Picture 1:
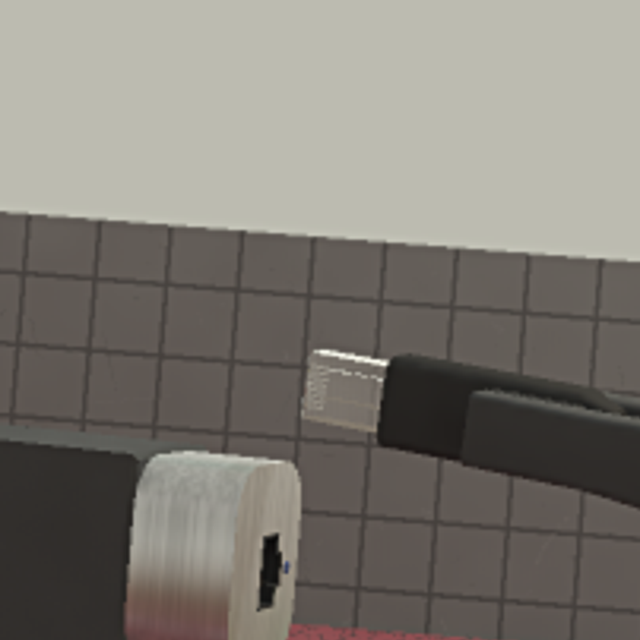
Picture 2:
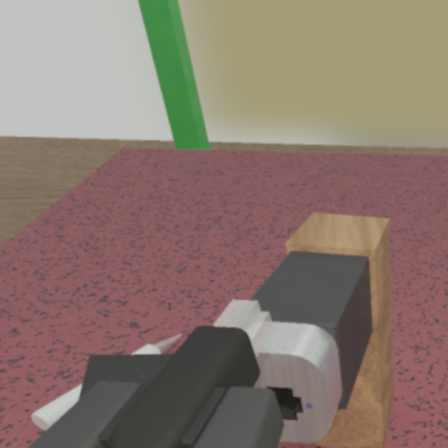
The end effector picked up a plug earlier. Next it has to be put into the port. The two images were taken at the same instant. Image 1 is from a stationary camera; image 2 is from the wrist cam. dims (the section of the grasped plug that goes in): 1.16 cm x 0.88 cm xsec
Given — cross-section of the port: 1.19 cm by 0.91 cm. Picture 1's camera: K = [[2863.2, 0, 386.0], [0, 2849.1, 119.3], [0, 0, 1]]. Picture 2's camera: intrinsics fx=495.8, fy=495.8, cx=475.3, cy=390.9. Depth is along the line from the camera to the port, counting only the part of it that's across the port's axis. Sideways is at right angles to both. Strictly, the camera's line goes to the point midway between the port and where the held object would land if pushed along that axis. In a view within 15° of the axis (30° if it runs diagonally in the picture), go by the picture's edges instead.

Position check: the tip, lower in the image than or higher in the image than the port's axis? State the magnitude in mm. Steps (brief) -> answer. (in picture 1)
Tip at [311, 383], port at [268, 571]
Gap along the axis ≈ 5.7 mm
Pushed straight in, it lands at [280, 380]
Its miss has a component of 191.2 px toward the top of the picture
Scale that way ≈ 5.8 px/mm
Offset = 191.2 / 5.8 = 33.0 mm
Answer: 33.0 mm higher
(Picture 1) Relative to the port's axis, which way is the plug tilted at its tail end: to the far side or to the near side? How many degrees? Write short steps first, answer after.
If it were straight, the plug would be seen about 70° from end-on
It's seen about 70° from end-on
Its tail end leans 70 - 70 = 0°
Answer: 0°
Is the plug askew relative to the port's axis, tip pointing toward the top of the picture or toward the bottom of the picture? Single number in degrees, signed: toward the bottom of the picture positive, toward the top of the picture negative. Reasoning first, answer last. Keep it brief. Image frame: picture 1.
Tip at [311, 383]
20 mm back along its center line: [420, 404]
If it were straight, that would be at [422, 394]
The difference has a component of 10.3 px toward the bottom of the picture
At about 5.87 px/mm, that's 10.3 / 5.87 = 1.8 mm
Its tail end leans asin(1.8 / 20) = 5° that way, so its tip points toward the top of the picture
Answer: -5
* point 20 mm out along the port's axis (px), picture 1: [377, 584]
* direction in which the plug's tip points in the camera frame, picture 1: [-0.93, -0.15, 0.34]
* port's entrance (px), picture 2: [282, 403]
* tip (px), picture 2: [251, 318]
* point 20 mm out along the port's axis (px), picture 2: [260, 446]
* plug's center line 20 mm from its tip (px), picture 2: [220, 364]
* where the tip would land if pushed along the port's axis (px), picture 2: [258, 309]
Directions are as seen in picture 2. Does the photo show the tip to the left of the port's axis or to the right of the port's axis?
left
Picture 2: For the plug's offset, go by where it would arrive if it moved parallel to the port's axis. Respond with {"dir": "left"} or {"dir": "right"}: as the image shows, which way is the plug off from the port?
{"dir": "left"}
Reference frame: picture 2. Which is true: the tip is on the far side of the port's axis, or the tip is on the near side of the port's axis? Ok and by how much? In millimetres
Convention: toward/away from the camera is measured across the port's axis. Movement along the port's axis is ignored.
27.1 mm to the near side
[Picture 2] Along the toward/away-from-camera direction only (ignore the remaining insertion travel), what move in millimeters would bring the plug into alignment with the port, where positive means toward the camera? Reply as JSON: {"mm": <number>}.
{"mm": -27.1}
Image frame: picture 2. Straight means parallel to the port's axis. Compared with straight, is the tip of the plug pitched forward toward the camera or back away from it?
The tip is pitched forward toward the camera.
